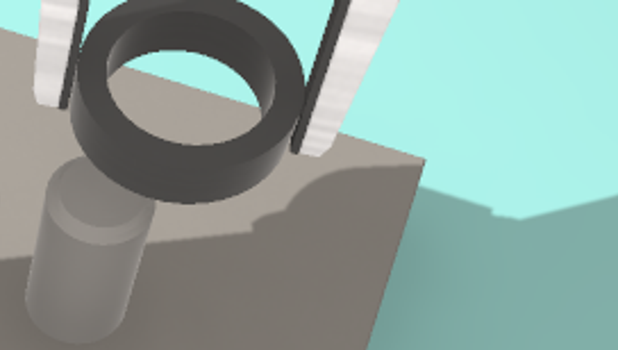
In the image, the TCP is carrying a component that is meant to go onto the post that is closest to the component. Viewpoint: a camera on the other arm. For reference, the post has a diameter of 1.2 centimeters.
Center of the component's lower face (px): (179, 114)
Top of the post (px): (102, 191)
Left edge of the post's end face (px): (60, 181)
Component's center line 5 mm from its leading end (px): (188, 84)
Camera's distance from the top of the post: 19.5 cm
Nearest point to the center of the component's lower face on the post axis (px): (107, 169)
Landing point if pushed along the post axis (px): (172, 138)
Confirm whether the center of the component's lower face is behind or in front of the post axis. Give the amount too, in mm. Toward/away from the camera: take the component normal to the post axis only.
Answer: Behind, 9.3 mm
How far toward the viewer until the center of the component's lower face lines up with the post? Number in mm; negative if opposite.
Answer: +9.3
